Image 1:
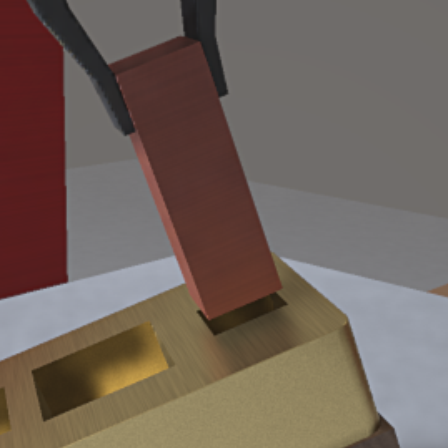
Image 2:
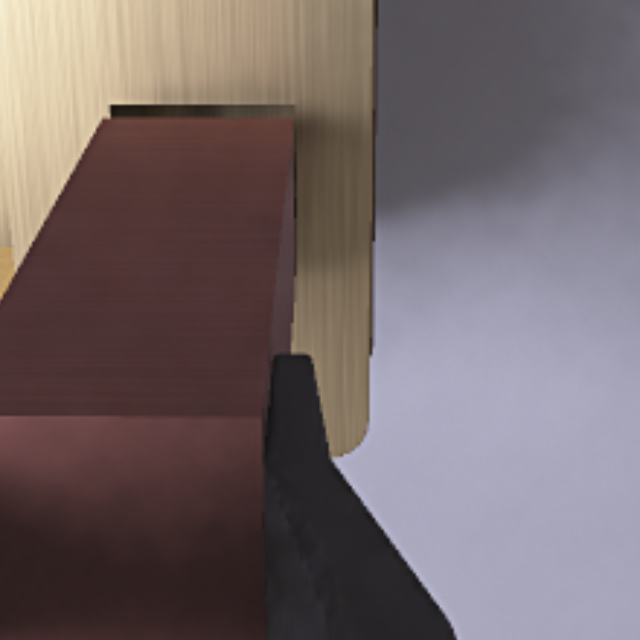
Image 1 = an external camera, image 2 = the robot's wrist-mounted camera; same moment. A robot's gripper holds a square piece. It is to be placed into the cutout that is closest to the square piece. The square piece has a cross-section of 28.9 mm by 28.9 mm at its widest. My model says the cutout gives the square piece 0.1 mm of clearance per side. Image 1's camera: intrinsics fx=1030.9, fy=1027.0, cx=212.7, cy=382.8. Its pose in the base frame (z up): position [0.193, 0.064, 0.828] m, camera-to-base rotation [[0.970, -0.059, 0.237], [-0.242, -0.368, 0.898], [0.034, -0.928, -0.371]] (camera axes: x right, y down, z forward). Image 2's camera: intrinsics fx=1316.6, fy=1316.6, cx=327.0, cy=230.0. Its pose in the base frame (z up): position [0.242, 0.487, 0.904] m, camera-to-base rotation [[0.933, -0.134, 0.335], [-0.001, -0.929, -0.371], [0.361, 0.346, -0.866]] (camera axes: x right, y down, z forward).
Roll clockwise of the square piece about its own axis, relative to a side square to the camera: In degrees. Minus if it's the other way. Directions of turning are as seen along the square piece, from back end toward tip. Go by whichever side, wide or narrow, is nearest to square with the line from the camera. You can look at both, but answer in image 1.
-9
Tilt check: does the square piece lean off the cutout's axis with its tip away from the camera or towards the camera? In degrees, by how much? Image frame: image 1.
0 deg
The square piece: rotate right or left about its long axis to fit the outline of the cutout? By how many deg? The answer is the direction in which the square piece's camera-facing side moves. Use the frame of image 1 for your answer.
0 deg
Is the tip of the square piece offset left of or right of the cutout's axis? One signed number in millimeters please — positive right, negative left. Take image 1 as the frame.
0
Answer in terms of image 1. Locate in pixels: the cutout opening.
[240, 307]
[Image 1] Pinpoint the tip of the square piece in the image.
[235, 292]
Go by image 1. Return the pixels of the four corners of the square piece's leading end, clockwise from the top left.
[190, 296], [259, 266], [282, 288], [208, 320]
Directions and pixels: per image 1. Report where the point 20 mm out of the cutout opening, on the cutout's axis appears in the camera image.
[223, 259]
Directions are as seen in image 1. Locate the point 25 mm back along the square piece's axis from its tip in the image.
[213, 231]
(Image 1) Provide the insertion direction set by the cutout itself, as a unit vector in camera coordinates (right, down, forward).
[0.33, 0.84, 0.43]
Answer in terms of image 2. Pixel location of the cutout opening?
[205, 192]
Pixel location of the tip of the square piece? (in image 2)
[201, 206]
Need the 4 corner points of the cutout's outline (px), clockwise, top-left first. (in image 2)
[109, 104], [295, 104], [297, 275], [120, 275]
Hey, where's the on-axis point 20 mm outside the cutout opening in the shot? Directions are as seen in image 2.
[192, 239]
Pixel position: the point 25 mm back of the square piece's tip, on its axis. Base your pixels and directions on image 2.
[184, 271]
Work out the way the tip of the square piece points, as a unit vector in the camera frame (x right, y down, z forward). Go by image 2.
[0.01, -0.37, 0.93]
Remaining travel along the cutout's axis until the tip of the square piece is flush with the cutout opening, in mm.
6 mm
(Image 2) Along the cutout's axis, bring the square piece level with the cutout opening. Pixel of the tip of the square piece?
[205, 192]
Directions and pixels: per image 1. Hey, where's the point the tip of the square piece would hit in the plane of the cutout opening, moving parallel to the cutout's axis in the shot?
[240, 307]
